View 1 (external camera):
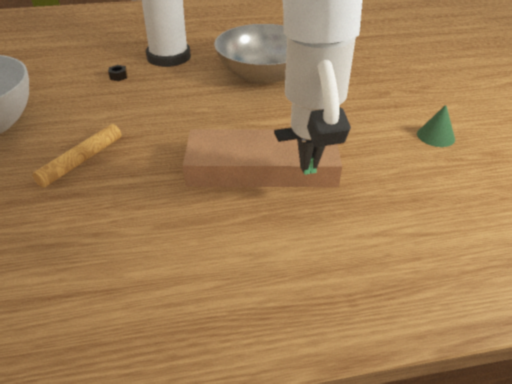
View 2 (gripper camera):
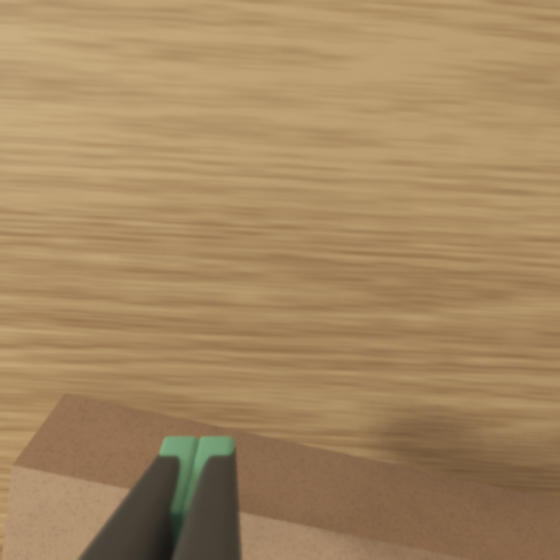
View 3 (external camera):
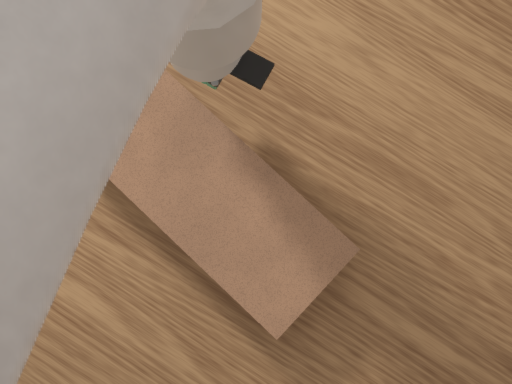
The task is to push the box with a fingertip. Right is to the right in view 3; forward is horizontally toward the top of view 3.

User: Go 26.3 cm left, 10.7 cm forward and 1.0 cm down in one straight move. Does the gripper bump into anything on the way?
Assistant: No.
